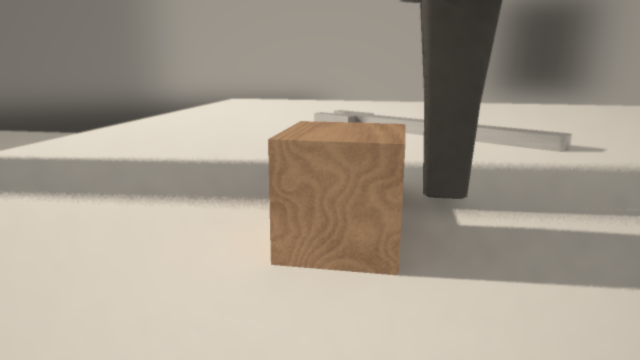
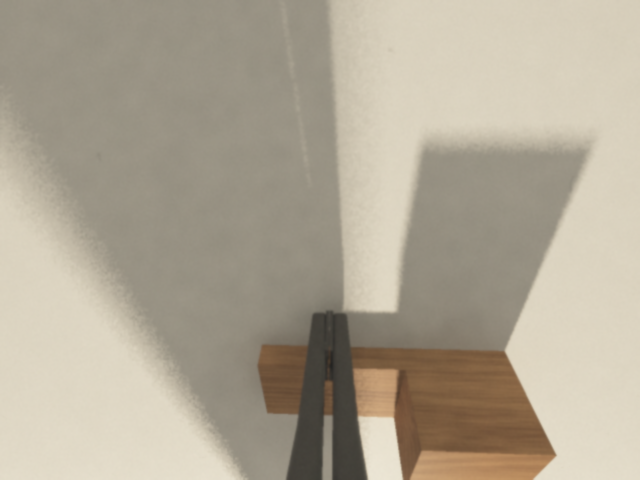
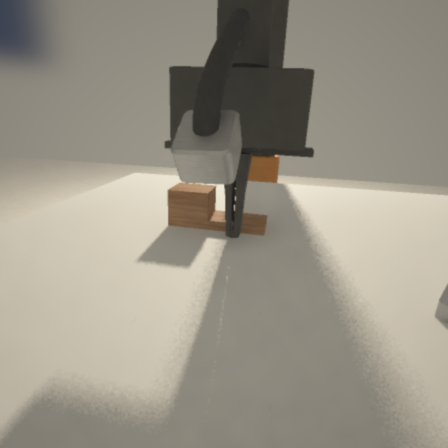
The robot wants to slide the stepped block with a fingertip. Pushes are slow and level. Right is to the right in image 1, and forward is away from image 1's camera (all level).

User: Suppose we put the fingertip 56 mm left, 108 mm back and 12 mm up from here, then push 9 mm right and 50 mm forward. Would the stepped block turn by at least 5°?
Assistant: No
